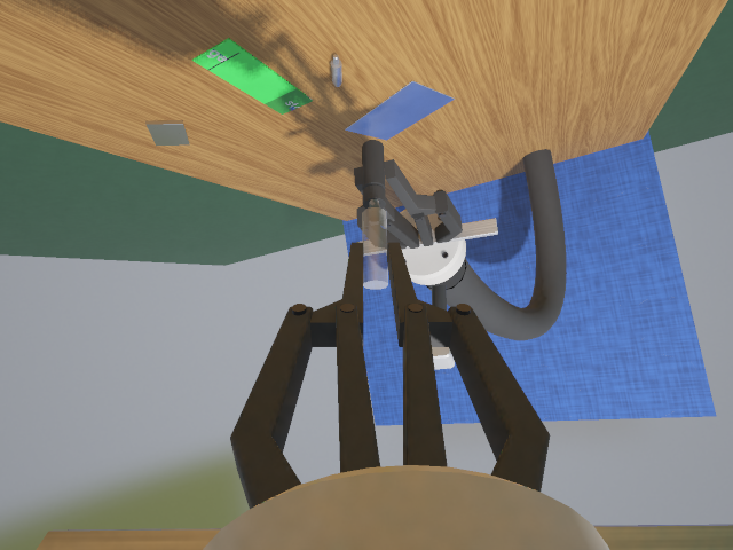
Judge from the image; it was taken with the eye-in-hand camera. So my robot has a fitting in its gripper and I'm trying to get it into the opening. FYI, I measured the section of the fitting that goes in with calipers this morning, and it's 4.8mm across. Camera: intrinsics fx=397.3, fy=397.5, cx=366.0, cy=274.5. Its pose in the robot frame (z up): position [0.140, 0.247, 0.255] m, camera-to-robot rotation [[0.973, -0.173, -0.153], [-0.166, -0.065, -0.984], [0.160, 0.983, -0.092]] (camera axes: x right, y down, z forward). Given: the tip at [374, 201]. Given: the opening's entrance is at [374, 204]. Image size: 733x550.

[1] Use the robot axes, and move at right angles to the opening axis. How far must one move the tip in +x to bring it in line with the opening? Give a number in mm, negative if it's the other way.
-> -0.7
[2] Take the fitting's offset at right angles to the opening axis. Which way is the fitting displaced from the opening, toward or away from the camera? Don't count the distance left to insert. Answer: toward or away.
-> toward
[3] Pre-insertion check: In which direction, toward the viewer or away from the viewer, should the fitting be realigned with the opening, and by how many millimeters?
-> Away from the viewer, 3.4 mm
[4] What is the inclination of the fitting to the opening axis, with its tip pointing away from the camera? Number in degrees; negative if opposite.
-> 0
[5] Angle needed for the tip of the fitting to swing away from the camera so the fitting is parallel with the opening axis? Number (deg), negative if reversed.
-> 0
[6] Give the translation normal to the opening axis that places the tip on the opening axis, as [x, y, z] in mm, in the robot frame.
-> [-0.7, -3.2, 1.0]
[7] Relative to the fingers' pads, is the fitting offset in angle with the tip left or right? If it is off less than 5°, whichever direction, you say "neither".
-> neither
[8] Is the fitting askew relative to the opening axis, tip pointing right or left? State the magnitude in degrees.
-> 1° right
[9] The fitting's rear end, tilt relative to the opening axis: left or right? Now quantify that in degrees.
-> 1° left
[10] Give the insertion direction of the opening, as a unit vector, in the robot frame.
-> [0.09, -0.31, -0.95]
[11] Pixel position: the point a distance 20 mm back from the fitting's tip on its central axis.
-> [374, 239]
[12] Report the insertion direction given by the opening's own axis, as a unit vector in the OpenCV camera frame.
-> [-0.02, -0.92, 0.38]
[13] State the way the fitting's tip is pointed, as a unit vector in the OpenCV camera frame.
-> [0.00, -0.92, 0.38]
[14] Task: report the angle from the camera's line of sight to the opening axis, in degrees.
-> 58
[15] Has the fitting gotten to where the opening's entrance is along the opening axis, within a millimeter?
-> Yes
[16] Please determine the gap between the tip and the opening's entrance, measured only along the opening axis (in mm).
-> 0.4
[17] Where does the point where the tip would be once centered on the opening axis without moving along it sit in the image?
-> [374, 205]
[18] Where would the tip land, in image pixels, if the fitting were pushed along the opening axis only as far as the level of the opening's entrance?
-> [374, 201]
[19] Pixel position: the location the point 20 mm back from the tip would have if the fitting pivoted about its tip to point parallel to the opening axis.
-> [375, 239]
